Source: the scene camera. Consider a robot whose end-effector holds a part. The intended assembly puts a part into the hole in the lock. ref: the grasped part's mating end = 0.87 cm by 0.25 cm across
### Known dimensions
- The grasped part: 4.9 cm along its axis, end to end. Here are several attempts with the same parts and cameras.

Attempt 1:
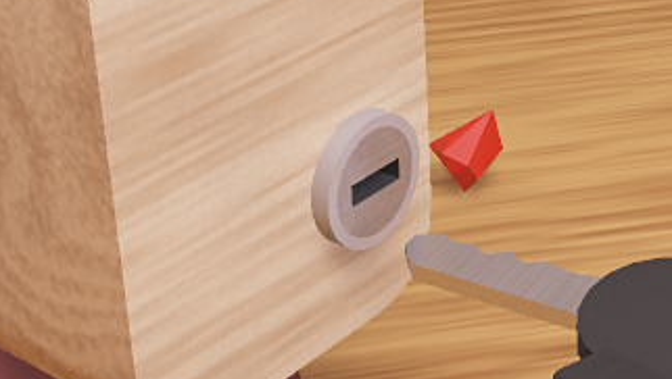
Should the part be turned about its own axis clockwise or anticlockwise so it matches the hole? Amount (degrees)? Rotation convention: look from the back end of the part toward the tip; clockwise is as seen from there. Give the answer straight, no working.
clockwise, 3 degrees

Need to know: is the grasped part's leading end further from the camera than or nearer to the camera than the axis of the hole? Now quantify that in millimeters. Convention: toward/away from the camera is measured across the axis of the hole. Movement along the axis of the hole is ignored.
further, 5.2 mm

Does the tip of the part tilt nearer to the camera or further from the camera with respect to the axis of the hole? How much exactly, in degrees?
nearer, 5 degrees
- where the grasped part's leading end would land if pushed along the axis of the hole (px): (380, 236)
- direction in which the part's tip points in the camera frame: [-0.85, -0.18, 0.50]

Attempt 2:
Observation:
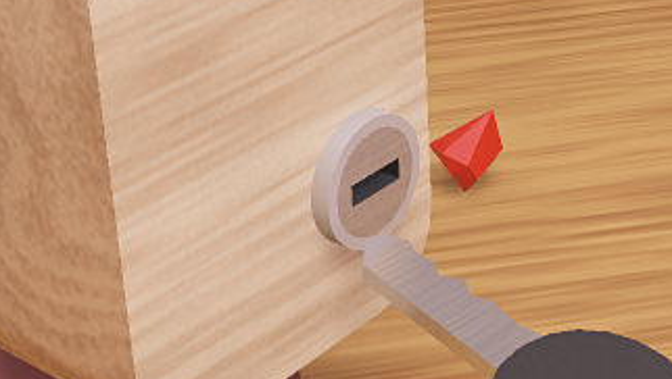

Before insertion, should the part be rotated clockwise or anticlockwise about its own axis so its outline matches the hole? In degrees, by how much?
clockwise, 2 degrees

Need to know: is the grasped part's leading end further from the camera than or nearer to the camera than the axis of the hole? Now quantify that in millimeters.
nearer, 1.5 mm
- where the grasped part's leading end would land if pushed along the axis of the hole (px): (347, 235)
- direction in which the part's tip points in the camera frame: [-0.69, -0.43, 0.59]

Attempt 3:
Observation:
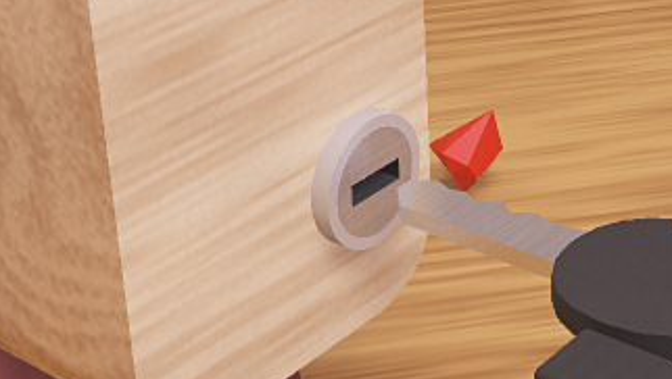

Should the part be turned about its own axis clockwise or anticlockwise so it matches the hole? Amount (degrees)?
0 degrees

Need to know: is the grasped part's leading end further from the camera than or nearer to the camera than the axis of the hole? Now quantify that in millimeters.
0.0 mm

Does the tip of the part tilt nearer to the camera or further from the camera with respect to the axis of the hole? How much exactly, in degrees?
0 degrees
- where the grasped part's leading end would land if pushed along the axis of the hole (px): (375, 182)
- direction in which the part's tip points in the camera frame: [-0.78, -0.22, 0.58]

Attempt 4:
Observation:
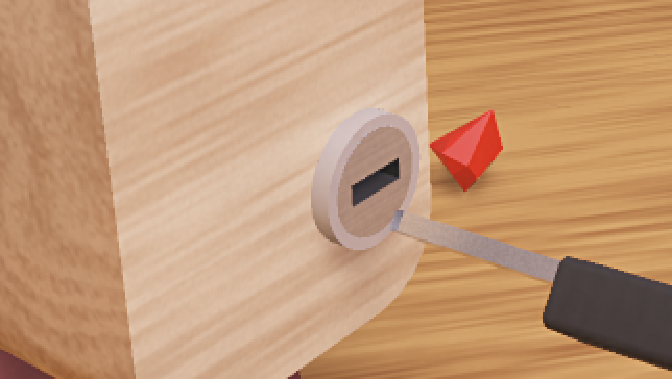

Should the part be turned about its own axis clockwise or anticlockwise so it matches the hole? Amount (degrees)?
anticlockwise, 39 degrees

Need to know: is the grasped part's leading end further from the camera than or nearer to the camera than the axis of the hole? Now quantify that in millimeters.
nearer, 5.3 mm

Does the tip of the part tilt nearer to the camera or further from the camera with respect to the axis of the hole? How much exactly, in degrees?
nearer, 3 degrees
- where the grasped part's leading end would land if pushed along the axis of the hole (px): (341, 200)
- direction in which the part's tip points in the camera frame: [-0.82, -0.20, 0.54]

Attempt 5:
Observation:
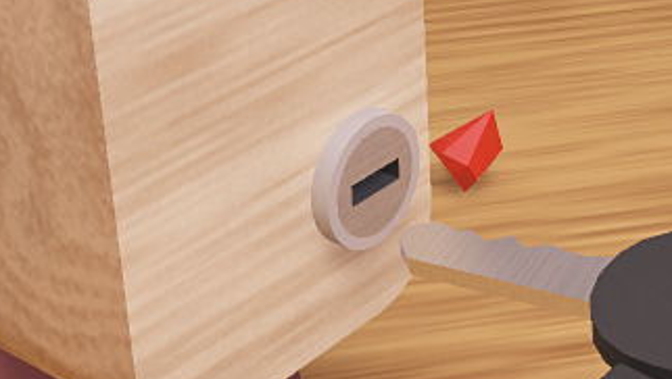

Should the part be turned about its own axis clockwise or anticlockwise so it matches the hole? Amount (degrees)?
clockwise, 7 degrees

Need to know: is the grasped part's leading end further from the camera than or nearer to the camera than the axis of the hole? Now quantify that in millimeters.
nearer, 7.0 mm

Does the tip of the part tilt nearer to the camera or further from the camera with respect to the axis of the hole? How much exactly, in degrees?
nearer, 7 degrees
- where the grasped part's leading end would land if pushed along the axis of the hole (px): (329, 210)
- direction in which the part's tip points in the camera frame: [-0.87, -0.14, 0.47]

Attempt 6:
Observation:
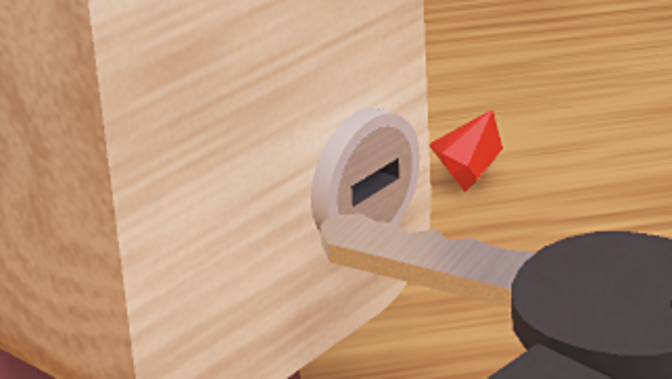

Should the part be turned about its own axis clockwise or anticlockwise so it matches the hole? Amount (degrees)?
0 degrees

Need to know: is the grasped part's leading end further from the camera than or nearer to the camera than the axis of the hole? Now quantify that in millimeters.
nearer, 13.7 mm

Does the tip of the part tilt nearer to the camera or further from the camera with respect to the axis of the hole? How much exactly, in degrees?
nearer, 9 degrees

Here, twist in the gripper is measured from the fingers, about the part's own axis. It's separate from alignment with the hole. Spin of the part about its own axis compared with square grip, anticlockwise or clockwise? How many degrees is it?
0 degrees
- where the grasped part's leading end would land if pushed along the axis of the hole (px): (290, 215)
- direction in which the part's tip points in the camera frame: [-0.89, -0.16, 0.43]

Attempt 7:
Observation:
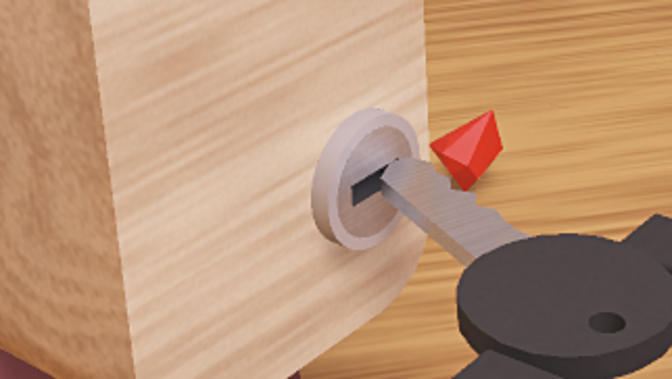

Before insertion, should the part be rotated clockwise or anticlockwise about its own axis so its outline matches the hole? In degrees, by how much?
0 degrees

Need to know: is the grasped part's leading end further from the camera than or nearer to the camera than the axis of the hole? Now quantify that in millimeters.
further, 3.0 mm

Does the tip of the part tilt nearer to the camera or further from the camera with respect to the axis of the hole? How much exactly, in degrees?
further, 17 degrees

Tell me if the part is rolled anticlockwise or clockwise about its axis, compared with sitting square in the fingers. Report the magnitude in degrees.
0 degrees
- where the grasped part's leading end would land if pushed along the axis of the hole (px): (395, 166)
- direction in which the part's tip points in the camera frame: [-0.51, -0.33, 0.79]

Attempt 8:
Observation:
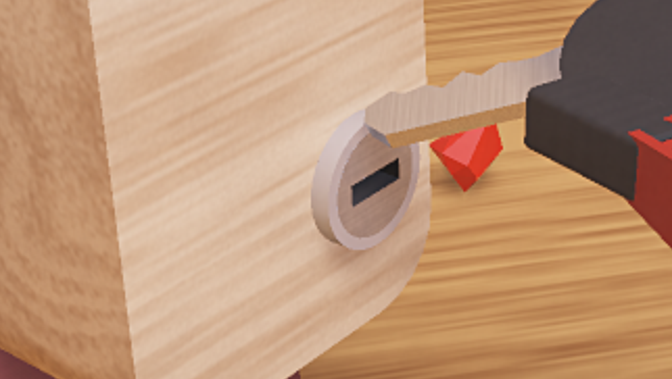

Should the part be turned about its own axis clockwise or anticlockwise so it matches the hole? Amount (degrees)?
clockwise, 24 degrees

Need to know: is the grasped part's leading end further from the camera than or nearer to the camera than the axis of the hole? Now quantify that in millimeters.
nearer, 6.9 mm

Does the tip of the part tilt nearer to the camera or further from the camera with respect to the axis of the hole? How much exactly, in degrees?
nearer, 13 degrees
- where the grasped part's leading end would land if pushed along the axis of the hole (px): (362, 119)
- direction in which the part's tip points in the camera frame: [-0.93, 0.24, 0.28]
